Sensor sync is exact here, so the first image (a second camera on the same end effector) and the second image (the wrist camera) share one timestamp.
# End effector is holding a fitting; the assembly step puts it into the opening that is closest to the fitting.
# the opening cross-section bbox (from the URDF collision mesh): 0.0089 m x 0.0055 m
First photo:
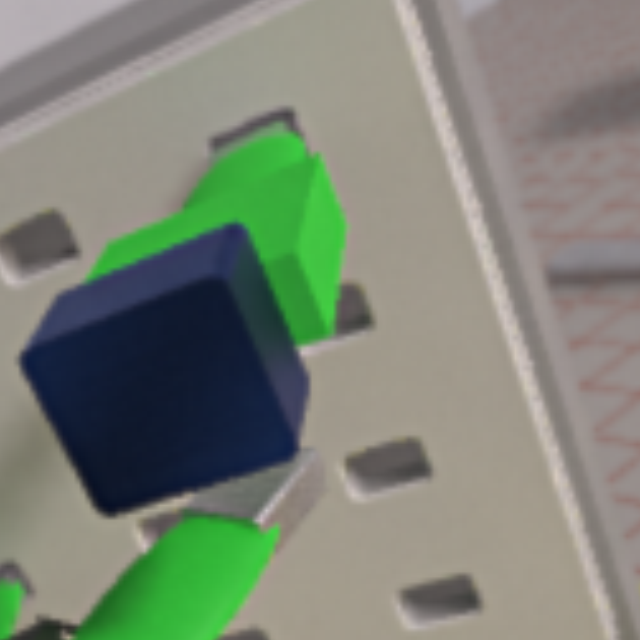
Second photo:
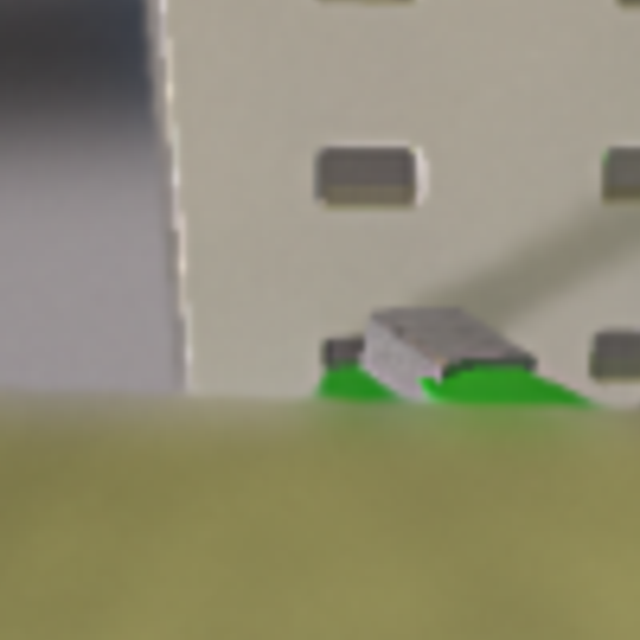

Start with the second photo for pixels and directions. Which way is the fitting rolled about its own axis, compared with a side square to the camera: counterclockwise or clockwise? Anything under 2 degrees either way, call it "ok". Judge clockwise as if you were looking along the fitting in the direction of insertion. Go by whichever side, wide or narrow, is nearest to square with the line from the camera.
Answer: Counterclockwise
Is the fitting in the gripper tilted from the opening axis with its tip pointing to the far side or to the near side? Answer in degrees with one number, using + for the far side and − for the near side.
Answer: -1
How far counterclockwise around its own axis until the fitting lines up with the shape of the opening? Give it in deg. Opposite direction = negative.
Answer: +11
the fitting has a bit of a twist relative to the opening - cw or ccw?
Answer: cw
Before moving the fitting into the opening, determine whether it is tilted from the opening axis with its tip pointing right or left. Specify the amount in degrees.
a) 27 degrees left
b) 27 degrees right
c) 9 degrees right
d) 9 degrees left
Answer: a
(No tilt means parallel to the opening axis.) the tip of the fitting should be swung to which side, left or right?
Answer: right
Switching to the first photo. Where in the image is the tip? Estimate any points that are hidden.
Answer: [285, 464]
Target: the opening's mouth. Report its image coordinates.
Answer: [325, 319]
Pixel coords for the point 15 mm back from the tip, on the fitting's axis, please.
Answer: [195, 571]
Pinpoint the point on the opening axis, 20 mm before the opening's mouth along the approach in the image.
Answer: [309, 402]
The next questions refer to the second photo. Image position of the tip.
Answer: [410, 336]
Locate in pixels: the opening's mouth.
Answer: [369, 178]
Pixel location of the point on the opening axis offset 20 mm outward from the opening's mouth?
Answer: [382, 273]
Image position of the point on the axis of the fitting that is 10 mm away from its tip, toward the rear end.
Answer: [483, 387]
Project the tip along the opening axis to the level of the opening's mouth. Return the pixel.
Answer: [384, 177]
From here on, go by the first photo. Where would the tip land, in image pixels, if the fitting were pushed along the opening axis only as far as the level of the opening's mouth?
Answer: [313, 325]
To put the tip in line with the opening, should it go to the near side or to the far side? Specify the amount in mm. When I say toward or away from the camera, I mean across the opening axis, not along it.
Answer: Near side, 0.8 mm
